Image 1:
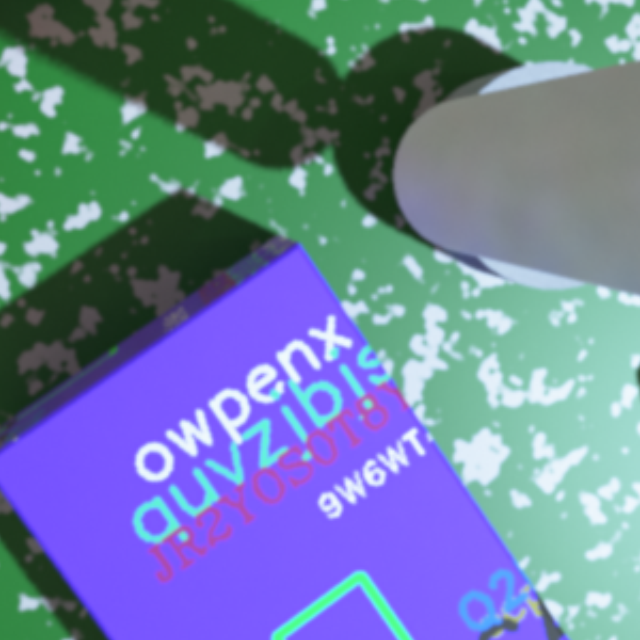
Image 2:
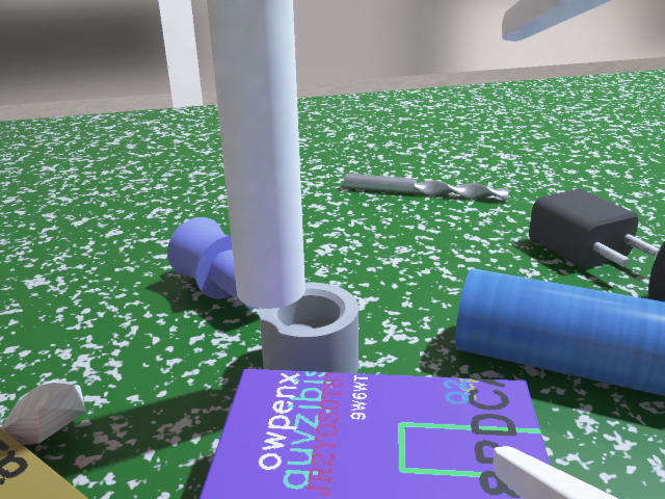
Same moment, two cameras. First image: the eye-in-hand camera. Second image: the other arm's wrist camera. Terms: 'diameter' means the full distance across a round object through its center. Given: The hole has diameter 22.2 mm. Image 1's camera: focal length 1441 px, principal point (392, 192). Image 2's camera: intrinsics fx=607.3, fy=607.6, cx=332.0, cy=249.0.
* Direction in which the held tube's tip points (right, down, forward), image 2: [0.02, 0.89, 0.46]
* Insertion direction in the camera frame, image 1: [-0.18, -0.02, 0.98]
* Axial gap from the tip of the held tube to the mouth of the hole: 15 mm
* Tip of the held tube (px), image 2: (271, 290)
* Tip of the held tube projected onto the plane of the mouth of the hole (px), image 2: (274, 329)
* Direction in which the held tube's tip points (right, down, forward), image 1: [-0.18, -0.02, 0.98]
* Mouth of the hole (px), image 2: (308, 307)
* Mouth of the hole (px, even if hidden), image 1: (555, 175)
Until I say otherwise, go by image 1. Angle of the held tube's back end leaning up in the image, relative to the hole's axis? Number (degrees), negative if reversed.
0.0
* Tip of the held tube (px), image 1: (469, 175)
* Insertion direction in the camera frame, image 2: [0.02, 0.89, 0.46]
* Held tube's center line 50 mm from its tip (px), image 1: (580, 177)
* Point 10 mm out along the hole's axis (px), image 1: (575, 175)
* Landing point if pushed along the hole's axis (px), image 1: (445, 174)
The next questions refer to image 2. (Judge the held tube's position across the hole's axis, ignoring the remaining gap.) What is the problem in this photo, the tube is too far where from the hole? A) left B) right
A
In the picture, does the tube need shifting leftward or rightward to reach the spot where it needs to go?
It needs shifting rightward.
